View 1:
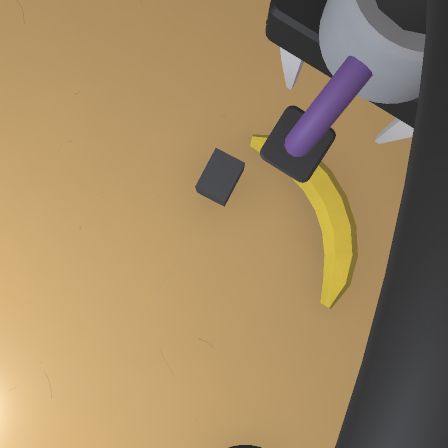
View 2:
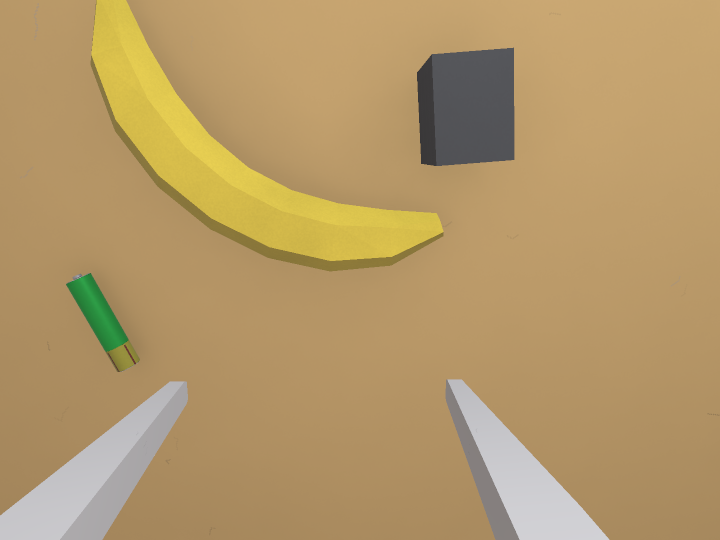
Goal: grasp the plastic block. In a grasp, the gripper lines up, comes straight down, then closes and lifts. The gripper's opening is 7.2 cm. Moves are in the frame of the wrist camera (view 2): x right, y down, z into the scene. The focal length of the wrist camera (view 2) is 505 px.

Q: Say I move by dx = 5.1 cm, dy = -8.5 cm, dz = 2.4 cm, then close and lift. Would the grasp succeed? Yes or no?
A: No

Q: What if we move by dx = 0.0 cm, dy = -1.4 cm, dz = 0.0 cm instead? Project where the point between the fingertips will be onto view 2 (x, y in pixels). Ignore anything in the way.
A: [317, 337]

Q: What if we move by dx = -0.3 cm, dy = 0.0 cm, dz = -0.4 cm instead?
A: [306, 392]

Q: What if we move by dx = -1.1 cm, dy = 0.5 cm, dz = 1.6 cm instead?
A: [285, 392]

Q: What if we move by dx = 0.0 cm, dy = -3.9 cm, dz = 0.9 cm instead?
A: [319, 249]
